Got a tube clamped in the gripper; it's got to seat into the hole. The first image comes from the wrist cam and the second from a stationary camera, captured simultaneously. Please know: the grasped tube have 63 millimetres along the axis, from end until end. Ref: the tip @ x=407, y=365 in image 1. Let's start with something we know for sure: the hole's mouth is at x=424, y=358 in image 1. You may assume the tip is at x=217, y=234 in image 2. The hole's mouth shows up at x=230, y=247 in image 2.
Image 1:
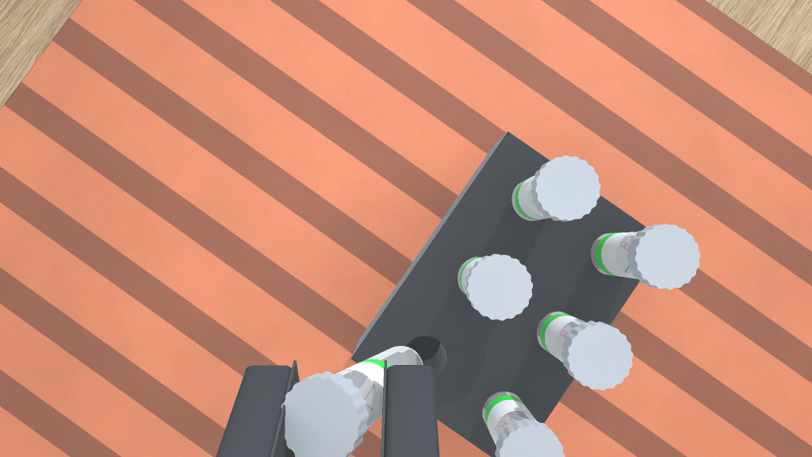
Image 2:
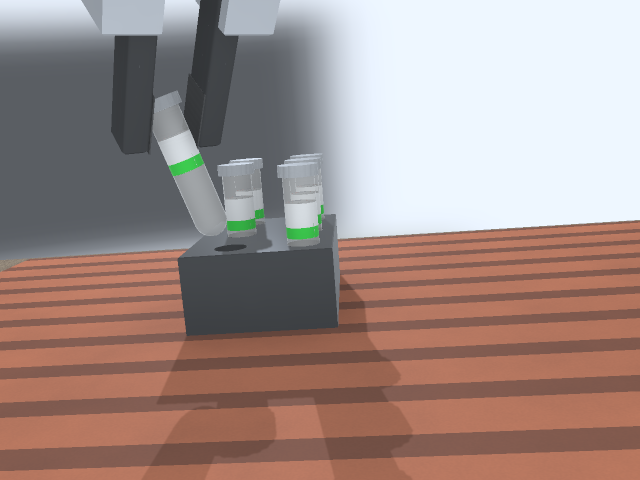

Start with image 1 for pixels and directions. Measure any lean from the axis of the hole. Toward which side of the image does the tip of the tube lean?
Right

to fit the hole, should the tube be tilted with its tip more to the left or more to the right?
left

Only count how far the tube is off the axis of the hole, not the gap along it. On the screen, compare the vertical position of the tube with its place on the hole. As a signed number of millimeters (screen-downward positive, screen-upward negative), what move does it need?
-1 mm

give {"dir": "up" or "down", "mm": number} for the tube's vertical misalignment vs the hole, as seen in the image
{"dir": "down", "mm": 1}

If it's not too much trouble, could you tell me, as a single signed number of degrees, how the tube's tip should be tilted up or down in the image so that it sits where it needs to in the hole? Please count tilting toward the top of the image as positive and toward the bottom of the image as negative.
+3°

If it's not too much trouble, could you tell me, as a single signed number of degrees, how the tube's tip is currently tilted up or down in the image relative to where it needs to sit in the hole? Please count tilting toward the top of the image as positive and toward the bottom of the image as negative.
-3°

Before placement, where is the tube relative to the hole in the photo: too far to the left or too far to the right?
It's too far to the left.

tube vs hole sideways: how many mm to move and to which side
6 mm, right

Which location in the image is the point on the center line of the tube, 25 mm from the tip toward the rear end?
x=381, y=381

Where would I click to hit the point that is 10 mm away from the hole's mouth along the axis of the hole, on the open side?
x=426, y=365

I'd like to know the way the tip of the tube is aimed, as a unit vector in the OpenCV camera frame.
[0.29, 0.08, 0.95]

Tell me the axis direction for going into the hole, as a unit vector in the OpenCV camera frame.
[-0.01, 0.03, 1.00]

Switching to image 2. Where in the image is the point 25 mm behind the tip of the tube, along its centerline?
x=194, y=182

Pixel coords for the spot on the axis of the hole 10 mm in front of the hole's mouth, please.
x=228, y=226

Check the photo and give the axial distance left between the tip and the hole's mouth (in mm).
7

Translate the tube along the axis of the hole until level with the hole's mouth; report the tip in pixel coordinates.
x=218, y=250

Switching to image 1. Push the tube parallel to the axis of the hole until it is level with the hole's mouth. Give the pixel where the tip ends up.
x=406, y=360

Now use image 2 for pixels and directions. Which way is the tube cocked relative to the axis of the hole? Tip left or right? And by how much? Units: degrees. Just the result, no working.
17° right

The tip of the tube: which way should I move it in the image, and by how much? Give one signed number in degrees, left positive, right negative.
17°
